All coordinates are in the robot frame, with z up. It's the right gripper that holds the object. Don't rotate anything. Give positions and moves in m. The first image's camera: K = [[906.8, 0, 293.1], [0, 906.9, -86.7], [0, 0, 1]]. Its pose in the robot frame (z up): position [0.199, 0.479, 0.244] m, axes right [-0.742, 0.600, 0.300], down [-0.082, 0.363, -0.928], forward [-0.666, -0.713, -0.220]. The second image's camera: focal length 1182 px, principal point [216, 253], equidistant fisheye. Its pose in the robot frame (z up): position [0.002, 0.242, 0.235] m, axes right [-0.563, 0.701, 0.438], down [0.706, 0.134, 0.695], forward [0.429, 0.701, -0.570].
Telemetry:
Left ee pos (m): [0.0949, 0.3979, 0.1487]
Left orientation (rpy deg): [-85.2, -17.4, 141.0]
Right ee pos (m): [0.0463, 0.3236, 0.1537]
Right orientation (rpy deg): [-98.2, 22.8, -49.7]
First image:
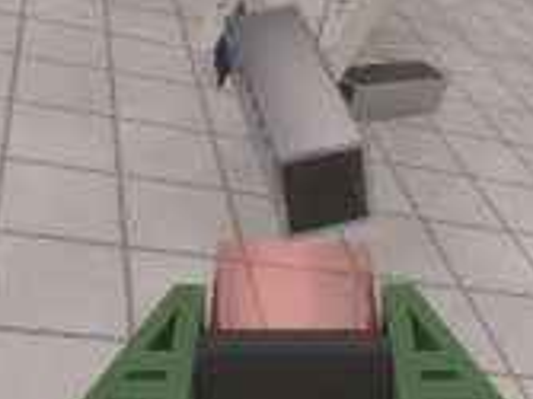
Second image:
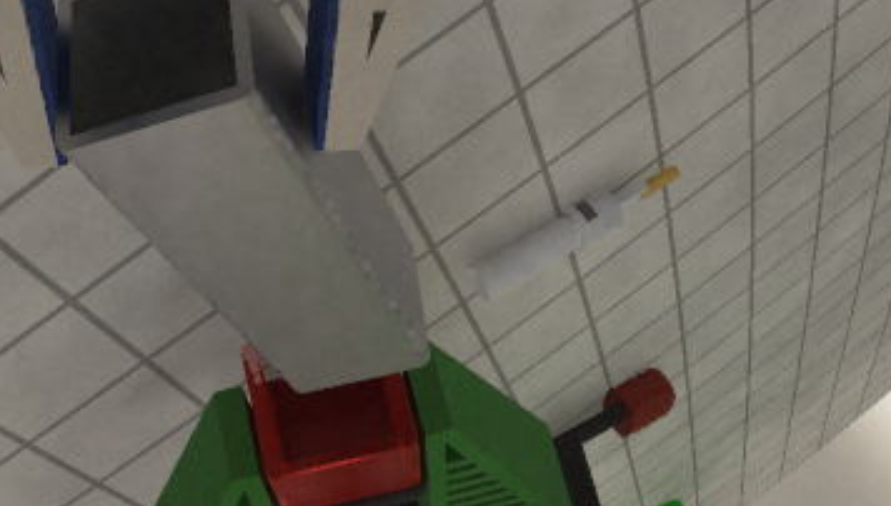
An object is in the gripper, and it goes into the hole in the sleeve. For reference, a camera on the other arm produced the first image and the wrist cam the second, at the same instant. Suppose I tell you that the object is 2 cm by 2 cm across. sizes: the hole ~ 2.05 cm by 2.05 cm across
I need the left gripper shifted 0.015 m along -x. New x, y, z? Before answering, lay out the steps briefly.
Now at [0.0949, 0.3979, 0.1487]
Move by [-0.0150, 0.0000, 0.0000]
x: 0.0949 - 0.0150 = 0.0799
y: 0.3979 + 0.0000 = 0.3979
z: 0.1487 + 0.0000 = 0.1487
Final answer: [0.0799, 0.3979, 0.1487]
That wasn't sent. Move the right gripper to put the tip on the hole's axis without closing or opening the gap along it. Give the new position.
[0.0506, 0.3200, 0.1504]
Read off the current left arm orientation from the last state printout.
[-85.2, -17.4, 141.0]
